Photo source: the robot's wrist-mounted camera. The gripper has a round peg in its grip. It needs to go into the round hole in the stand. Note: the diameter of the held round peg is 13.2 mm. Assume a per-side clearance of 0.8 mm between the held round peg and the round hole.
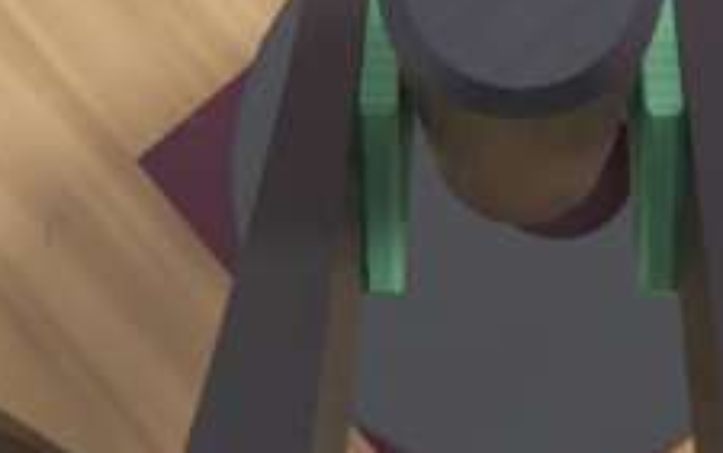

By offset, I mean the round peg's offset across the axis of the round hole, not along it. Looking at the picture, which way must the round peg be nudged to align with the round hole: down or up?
Up
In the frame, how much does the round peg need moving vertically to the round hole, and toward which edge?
2 mm, toward the top edge
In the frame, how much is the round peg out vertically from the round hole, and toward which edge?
2 mm, toward the bottom edge
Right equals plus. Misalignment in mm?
-4 mm
